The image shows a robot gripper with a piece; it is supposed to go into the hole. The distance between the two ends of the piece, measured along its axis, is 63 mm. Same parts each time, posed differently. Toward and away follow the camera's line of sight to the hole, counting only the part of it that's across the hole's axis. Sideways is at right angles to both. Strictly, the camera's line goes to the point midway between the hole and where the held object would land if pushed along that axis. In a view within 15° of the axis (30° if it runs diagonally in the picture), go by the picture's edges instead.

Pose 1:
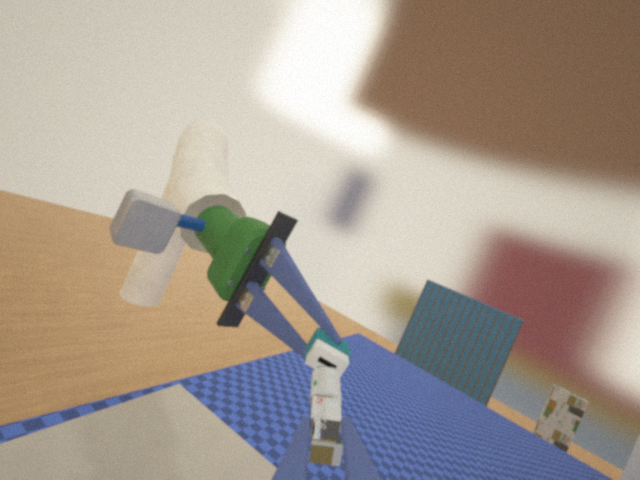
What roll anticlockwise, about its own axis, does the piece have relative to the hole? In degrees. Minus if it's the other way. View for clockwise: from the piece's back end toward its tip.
22
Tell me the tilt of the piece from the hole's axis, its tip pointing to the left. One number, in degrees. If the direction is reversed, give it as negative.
2
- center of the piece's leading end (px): (325, 368)
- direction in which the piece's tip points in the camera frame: [0.02, -0.17, 0.99]

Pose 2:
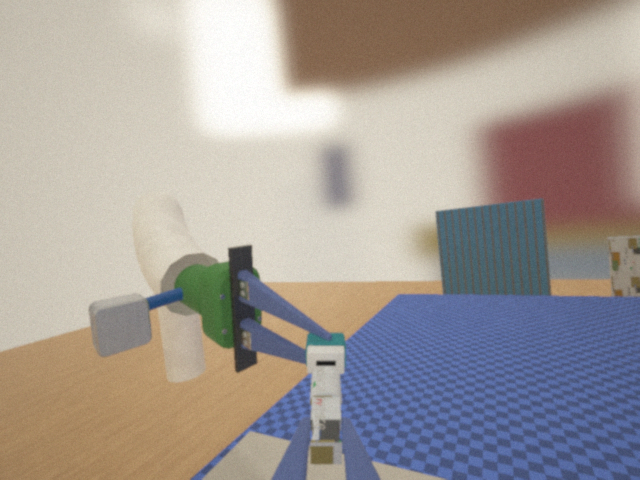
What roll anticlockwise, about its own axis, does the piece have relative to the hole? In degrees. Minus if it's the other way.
0
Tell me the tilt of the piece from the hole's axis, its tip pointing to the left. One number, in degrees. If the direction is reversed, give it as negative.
0
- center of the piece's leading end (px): (325, 368)
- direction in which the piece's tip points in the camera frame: [0.02, -0.17, 0.99]

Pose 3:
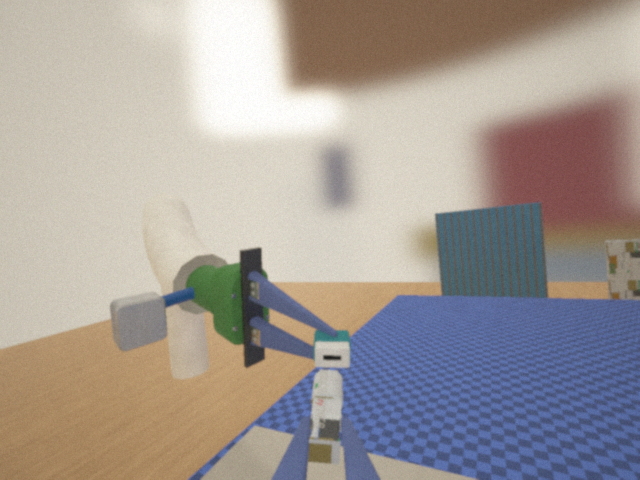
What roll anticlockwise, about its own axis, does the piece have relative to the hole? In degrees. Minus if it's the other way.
-2
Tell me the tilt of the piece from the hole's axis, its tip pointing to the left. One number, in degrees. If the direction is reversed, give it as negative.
-2
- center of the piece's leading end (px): (328, 371)
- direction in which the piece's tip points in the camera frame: [0.06, -0.12, 0.99]

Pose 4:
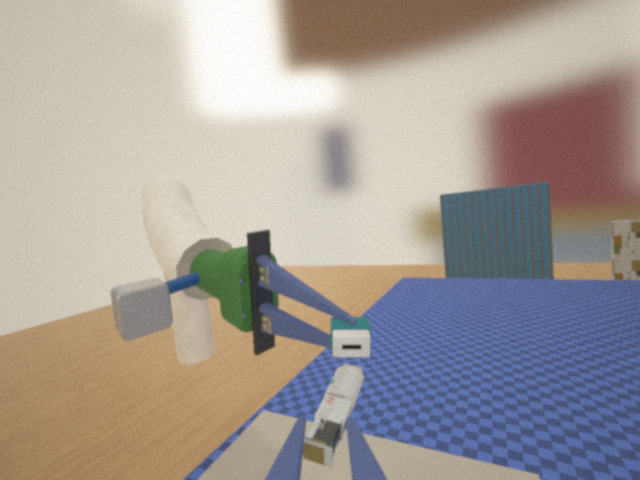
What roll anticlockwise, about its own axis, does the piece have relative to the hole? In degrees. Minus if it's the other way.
0
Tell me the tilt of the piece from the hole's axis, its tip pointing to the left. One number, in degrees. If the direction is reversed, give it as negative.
-19
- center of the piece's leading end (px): (353, 367)
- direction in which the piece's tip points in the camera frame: [0.35, -0.22, 0.91]

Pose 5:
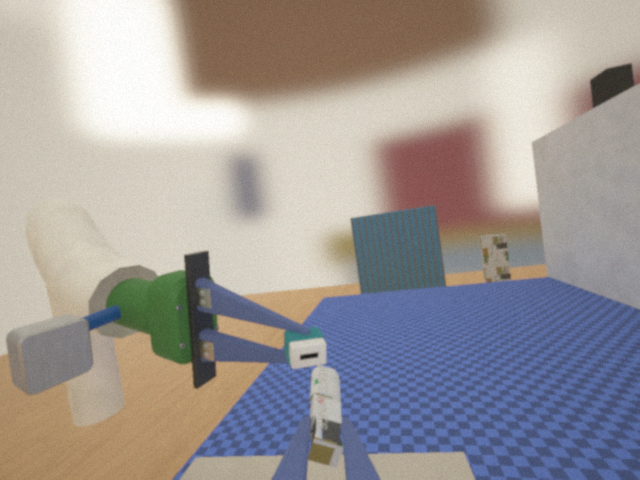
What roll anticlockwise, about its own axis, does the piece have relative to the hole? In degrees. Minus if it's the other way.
-17
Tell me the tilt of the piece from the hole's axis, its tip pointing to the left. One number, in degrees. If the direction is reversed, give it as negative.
-16
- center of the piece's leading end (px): (325, 368)
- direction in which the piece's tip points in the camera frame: [0.02, -0.17, 0.99]

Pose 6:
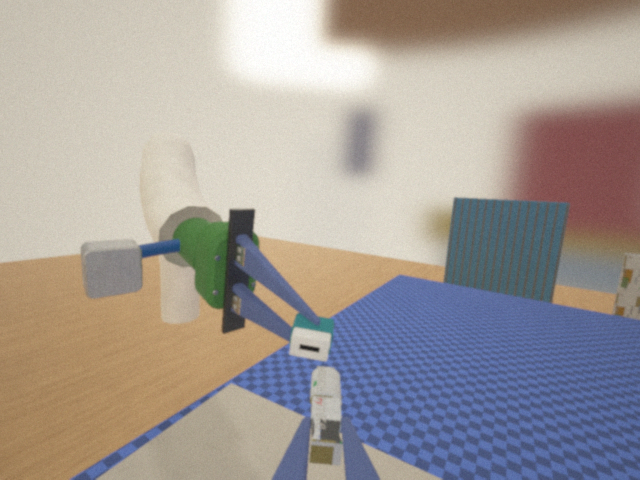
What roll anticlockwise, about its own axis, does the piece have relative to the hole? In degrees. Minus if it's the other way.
4
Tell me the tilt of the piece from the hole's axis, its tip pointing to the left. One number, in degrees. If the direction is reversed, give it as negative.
3
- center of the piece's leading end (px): (325, 368)
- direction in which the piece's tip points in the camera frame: [0.02, -0.17, 0.99]

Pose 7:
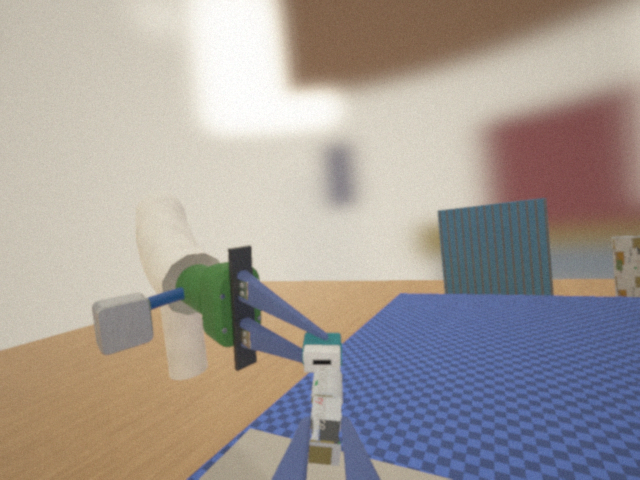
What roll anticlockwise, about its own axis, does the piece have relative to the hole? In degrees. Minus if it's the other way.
-4
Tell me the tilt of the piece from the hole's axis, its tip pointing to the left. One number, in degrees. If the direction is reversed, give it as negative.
-1
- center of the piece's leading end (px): (328, 367)
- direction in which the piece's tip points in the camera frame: [0.05, -0.18, 0.98]

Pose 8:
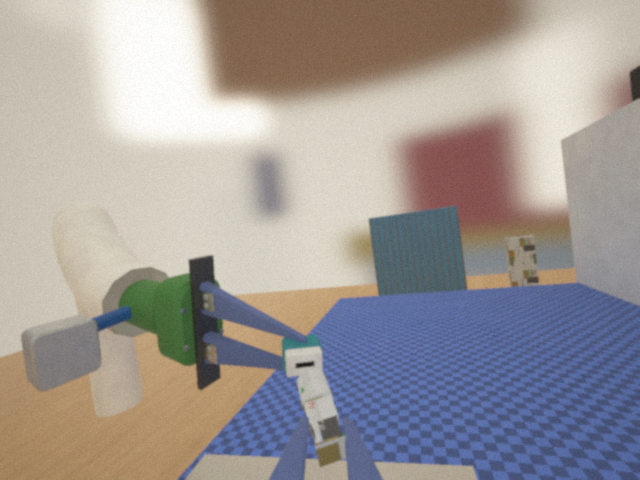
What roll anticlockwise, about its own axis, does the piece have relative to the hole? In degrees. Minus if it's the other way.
10
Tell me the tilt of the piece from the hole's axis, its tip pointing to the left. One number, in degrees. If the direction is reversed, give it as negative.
0
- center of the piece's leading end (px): (308, 371)
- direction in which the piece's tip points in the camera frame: [-0.20, -0.13, 0.97]
